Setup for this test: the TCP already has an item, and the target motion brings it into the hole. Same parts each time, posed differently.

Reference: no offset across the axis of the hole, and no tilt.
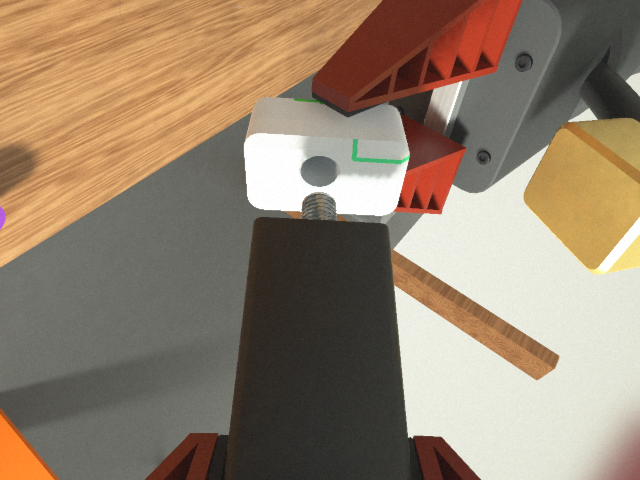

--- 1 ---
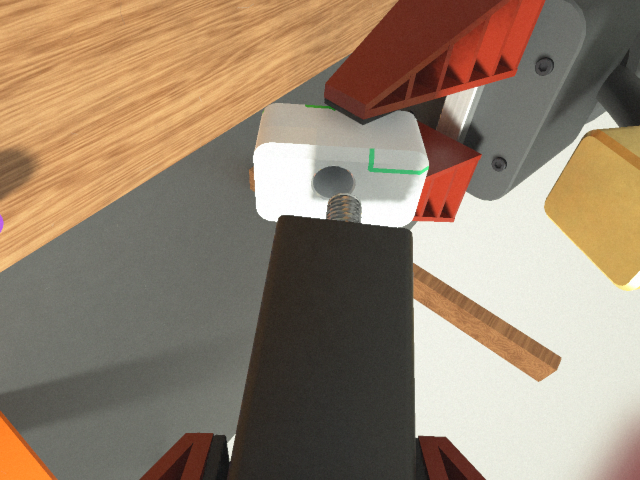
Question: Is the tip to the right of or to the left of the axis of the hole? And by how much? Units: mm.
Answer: Right, 2.4 mm

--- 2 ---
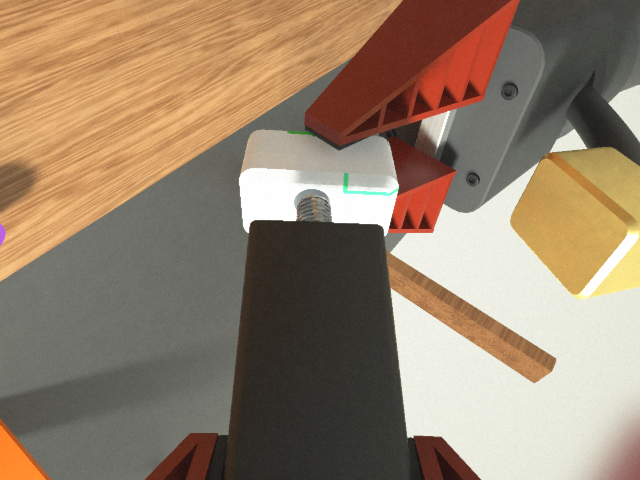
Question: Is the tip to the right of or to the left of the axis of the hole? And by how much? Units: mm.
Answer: Right, 0.5 mm

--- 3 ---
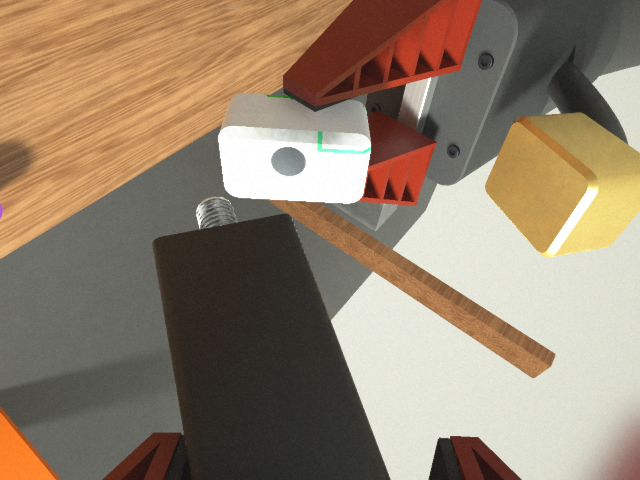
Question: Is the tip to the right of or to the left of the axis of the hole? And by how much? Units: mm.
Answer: Left, 15.1 mm

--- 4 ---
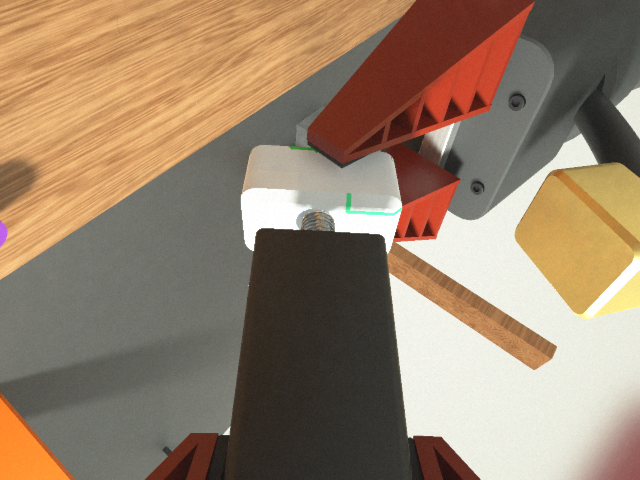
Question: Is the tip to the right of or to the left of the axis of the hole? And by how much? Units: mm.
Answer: Right, 0.9 mm

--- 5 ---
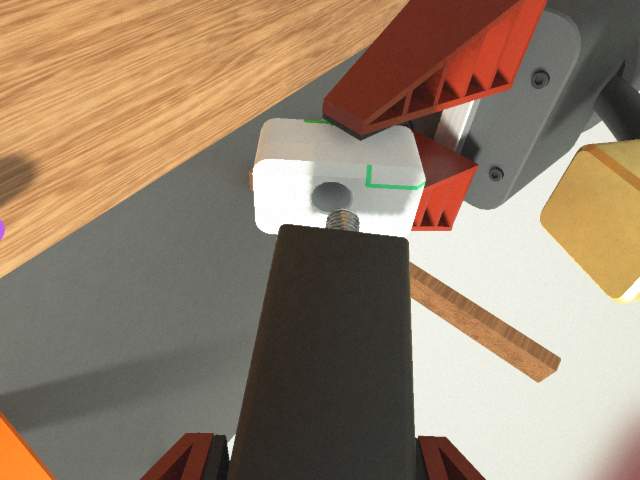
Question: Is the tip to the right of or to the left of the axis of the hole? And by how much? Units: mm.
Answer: Right, 2.6 mm
